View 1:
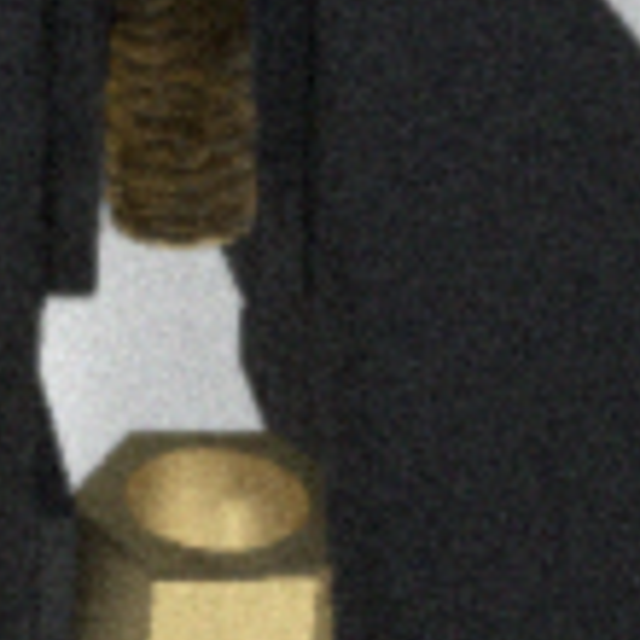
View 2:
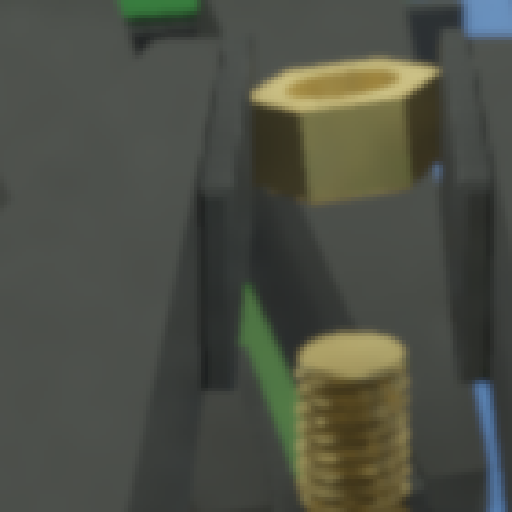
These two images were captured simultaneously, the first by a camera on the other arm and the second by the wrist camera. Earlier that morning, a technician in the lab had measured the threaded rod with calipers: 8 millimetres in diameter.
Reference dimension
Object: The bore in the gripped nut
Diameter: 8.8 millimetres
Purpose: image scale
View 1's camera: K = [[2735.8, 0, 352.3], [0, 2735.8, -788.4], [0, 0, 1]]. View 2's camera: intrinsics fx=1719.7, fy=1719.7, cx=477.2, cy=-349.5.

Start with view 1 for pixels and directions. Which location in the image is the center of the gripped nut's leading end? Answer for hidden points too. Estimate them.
[217, 497]
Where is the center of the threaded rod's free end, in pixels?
[184, 215]
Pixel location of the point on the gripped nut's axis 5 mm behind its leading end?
[207, 599]
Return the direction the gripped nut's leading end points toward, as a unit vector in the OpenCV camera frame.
[0.09, -0.99, -0.06]
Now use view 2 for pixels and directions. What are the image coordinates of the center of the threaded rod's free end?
[352, 352]
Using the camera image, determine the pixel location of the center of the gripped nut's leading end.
[351, 173]
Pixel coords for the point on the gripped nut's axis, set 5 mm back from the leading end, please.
[345, 107]
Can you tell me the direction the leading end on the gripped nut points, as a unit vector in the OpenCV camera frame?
[0.10, 1.00, -0.01]
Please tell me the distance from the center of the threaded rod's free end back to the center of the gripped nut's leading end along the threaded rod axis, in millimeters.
10.9 mm
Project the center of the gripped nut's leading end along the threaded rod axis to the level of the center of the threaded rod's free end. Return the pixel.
[351, 319]
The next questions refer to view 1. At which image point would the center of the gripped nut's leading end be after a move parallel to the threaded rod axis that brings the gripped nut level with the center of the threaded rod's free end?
[215, 276]
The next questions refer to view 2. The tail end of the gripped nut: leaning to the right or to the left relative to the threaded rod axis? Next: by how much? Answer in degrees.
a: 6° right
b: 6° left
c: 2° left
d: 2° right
b
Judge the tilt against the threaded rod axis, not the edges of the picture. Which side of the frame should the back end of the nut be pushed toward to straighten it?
Right
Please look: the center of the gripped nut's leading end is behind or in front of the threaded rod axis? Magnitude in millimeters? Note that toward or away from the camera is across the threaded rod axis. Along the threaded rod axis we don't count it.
Behind, 6.6 mm
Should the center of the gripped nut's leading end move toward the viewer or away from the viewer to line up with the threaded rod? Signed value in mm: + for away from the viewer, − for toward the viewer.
-6.6
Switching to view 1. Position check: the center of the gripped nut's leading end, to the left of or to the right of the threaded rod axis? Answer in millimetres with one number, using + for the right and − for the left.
1.5
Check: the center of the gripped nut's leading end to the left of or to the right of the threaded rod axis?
Right
